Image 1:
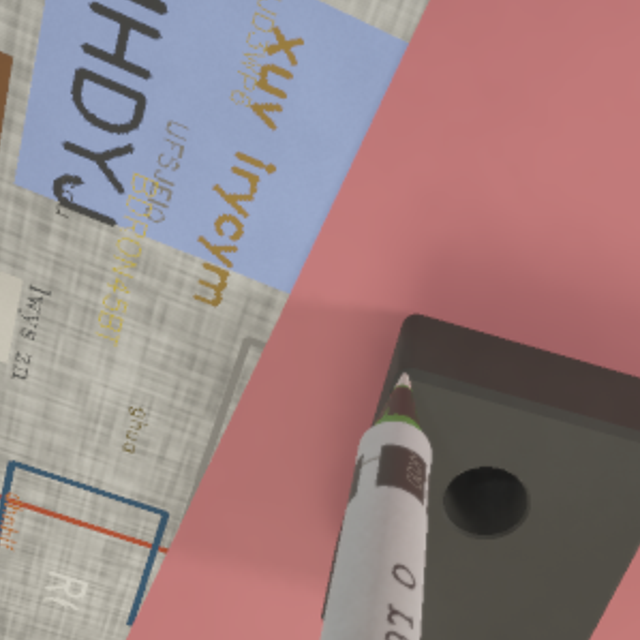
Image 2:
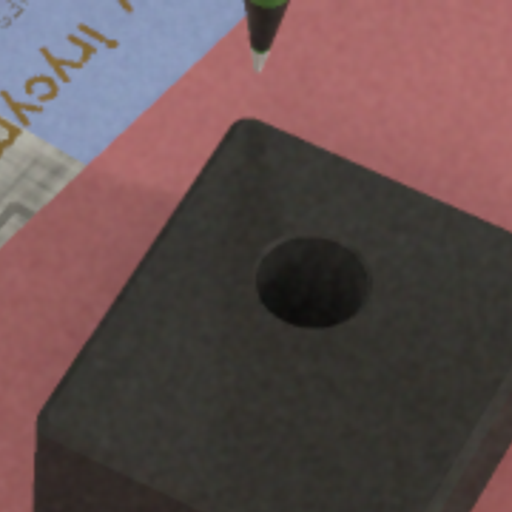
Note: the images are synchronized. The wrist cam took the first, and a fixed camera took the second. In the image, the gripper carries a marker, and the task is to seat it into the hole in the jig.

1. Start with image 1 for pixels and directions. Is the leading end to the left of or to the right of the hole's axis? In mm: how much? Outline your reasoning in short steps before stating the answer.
Leading end at (404,376), hole at (485,503)
Gap along the axis ≈ 7.4 mm
Pushed straight in, it lands at (407,358)
Its miss has a component of 82.7 px left
Scale that way ≈ 4.8 px/mm
Offset = 82.7 / 4.8 = 17.2 mm
Final answer: left, 17.2 mm

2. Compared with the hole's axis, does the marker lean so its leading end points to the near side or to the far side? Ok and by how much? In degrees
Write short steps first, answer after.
If it were straight, the marker would be seen about 28° from end-on
It's seen about 28° from end-on
Its back end leans 28 - 28 = 0°
Final answer: 0 degrees

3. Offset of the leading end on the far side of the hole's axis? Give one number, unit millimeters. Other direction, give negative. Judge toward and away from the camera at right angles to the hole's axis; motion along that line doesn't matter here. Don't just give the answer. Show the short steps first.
Image 1: leading end at (404,376), hole at (485,503)
Image 2: leading end at (257,70), hole at (312,279)
Let g be the gap along the axis, d the offset away from image 1's camera, and s the offset to the right in image 1
s ≈ -17.2 mm
In image 1 it looks -24.6 mm out along the axis: 0.59 g + 0.8 d + 0.06 s = -24.6
In image 2 it looks 33.5 mm out along the axis: 0.58 g - 0.81 d - 0.06 s = 33.5
Solving: g = 7.3 mm, d = -34.9 mm
Final answer: -34.9
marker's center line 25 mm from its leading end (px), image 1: (395,446)
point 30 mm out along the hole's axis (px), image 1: (488,598)
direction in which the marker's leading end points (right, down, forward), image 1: [0.00, -0.51, 0.86]
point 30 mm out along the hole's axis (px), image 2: (329,170)
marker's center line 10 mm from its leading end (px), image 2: (262,32)
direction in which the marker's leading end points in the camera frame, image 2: [0.02, 0.49, 0.87]
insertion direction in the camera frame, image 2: [0.02, 0.49, 0.87]
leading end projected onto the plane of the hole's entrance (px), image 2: (254,97)

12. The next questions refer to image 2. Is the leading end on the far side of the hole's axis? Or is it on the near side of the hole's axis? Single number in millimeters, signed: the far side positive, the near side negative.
36.2

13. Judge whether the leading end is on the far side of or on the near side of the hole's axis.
far side
